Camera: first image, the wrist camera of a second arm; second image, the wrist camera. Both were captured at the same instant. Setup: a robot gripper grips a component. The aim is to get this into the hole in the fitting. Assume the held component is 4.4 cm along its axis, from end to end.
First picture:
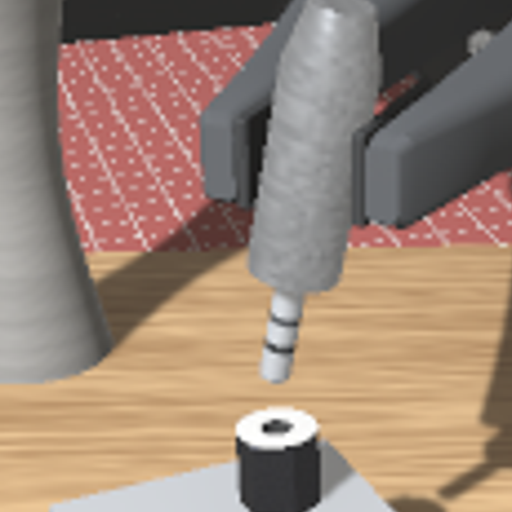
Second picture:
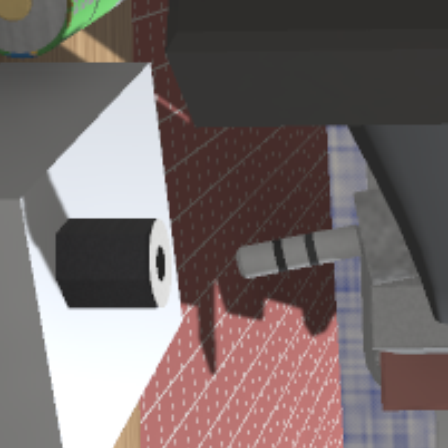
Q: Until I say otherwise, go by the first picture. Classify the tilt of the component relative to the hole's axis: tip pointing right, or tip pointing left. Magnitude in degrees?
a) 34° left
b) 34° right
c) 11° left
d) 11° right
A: c
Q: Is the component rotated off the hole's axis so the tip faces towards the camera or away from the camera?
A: away
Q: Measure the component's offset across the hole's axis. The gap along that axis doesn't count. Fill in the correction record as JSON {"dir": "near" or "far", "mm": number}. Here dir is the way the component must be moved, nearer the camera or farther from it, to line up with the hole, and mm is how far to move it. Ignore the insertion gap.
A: {"dir": "far", "mm": 2.7}
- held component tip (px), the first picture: (274, 377)
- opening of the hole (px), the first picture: (276, 427)
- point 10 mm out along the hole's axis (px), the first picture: (272, 351)
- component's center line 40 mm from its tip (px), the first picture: (335, 43)
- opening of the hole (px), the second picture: (160, 263)
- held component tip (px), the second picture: (238, 263)
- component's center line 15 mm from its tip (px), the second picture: (372, 237)
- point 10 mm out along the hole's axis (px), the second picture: (252, 263)
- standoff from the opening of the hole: 8.0 mm
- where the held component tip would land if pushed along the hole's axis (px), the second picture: (166, 263)
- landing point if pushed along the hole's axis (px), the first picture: (277, 439)
